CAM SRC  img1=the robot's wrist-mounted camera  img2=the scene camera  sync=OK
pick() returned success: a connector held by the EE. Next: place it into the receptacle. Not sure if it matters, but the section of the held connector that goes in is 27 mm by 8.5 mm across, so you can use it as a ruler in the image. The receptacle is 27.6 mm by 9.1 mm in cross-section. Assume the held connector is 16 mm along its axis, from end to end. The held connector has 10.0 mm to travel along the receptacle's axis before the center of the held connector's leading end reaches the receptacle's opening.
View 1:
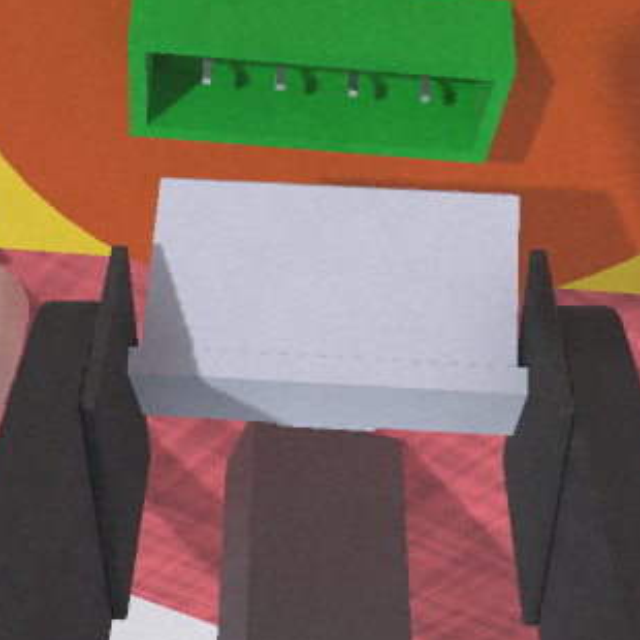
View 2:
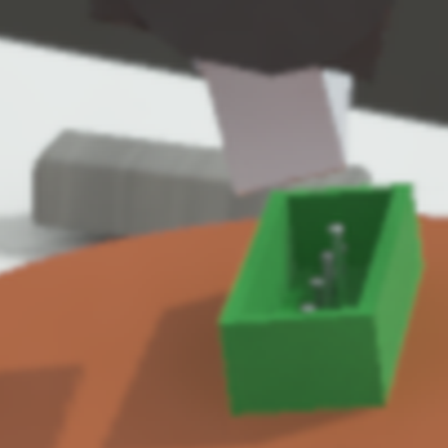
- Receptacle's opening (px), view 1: [316, 104]
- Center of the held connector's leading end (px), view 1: [339, 210]
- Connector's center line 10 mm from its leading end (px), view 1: [331, 327]
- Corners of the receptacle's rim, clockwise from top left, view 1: [145, 51], [495, 81], [471, 152], [146, 126]
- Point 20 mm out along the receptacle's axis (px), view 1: [311, 314]
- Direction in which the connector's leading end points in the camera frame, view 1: [0.07, -0.93, 0.36]
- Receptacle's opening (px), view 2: [320, 249]
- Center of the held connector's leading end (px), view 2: [295, 136]
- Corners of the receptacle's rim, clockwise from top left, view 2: [285, 195], [395, 187], [358, 308], [238, 316]
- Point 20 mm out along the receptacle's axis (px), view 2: [290, 4]
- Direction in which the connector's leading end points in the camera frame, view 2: [0.25, 0.94, 0.25]
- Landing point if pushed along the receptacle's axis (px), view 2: [310, 258]
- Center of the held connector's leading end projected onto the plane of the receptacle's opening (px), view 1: [340, 110]
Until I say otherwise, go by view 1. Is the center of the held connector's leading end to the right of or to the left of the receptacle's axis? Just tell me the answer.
Right
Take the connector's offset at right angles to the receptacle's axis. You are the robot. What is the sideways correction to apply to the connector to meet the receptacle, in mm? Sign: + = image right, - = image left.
-2.0 mm
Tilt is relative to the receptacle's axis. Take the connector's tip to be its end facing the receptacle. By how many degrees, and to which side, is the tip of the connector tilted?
3° to the right
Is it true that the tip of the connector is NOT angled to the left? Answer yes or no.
yes
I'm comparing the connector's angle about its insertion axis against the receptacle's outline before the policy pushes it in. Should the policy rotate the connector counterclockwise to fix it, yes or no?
No.
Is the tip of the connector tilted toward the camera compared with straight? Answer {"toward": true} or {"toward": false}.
{"toward": true}
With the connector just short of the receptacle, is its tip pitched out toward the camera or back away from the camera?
Out toward the camera
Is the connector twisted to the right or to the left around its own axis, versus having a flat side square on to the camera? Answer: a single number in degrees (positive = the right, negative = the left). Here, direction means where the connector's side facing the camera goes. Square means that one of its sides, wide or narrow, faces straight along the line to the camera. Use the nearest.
-2
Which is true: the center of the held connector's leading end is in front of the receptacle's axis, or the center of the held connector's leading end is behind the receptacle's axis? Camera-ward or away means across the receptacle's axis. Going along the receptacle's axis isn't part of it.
Behind
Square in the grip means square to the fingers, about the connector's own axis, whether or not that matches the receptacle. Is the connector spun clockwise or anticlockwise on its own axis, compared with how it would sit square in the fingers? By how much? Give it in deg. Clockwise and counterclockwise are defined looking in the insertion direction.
1 degree anticlockwise
